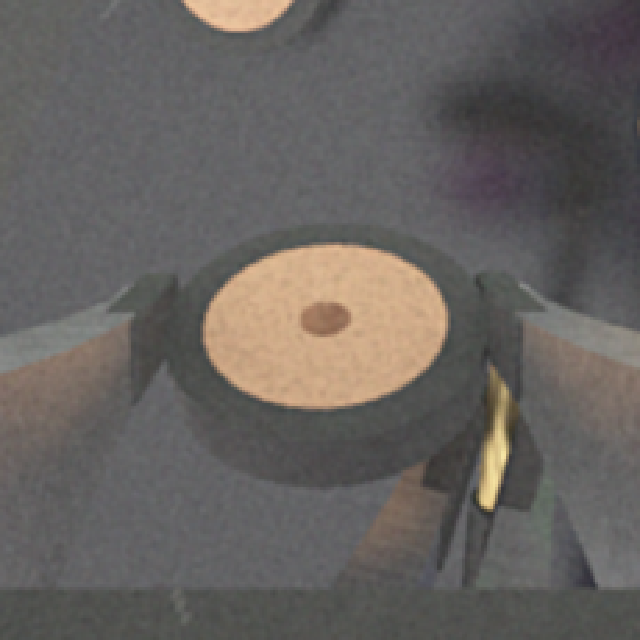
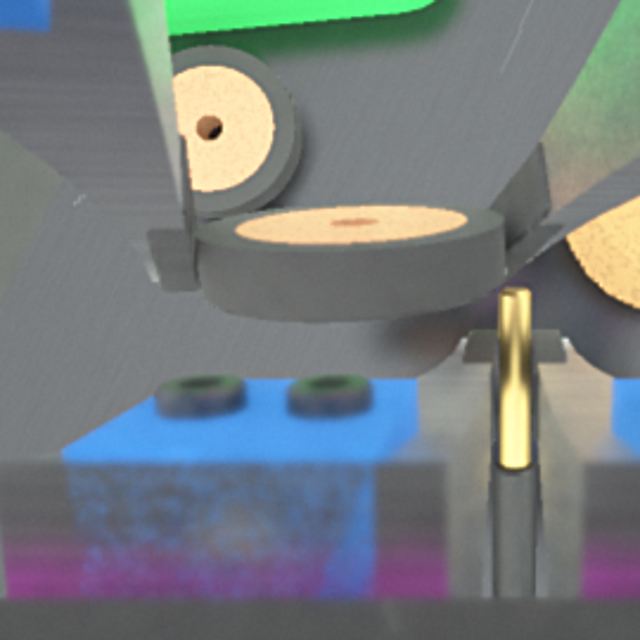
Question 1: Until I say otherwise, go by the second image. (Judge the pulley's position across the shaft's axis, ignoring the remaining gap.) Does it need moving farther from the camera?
Yes.
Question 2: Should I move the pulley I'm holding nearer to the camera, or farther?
I should move it farther.
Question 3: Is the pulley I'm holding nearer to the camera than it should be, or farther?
It's nearer than it should be.
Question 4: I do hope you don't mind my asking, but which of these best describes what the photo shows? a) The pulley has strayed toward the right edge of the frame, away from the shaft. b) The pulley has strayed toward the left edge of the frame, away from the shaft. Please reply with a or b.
b
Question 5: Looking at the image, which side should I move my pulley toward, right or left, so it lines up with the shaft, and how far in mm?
Right, 27.0 mm
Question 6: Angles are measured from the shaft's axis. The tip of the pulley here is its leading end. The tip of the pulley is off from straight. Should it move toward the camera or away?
toward
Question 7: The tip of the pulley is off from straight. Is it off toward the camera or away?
away
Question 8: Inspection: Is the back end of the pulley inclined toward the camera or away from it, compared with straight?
The back end is inclined 2° toward the camera.
